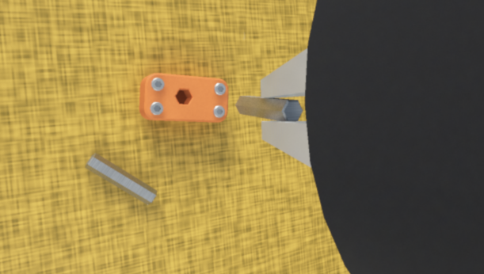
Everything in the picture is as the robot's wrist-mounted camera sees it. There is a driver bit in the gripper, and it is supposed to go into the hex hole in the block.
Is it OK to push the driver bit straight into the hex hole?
No. Tilt the driver bit's rear end 4.9° toward the top of the picture, pivoting on its tip. Roll it 3.7° clockwise, as seen from its rear end. Shift the driver bit 6 mm toward the top of the picture and 10 mm toward the viewer. Then slide it straight in.
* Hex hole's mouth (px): [184, 96]
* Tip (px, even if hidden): [244, 104]
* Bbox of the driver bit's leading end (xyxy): [236, 97, 251, 112]
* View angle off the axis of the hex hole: 16.1°
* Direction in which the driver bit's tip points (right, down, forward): [-0.48, -0.08, 0.87]
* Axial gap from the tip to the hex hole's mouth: 48 mm
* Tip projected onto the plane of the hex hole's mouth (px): [204, 107]
